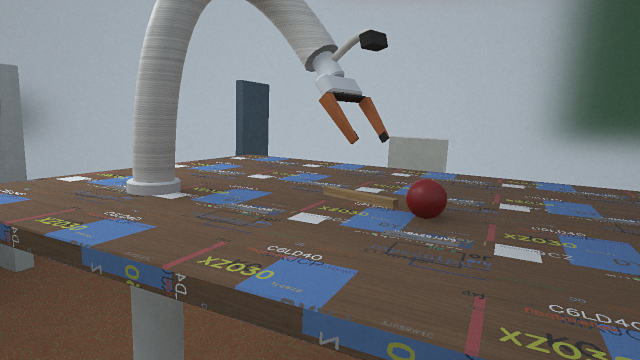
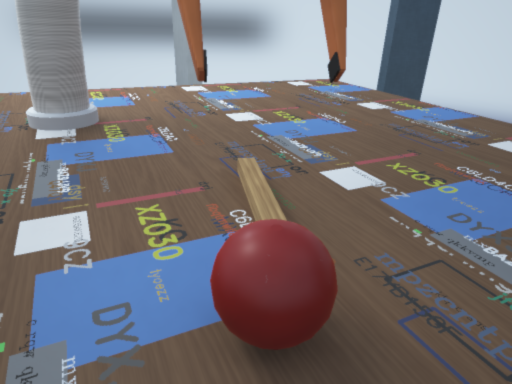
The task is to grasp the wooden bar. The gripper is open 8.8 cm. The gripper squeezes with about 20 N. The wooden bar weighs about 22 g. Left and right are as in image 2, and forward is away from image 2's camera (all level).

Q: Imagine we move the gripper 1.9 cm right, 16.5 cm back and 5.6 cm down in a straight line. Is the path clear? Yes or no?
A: Yes
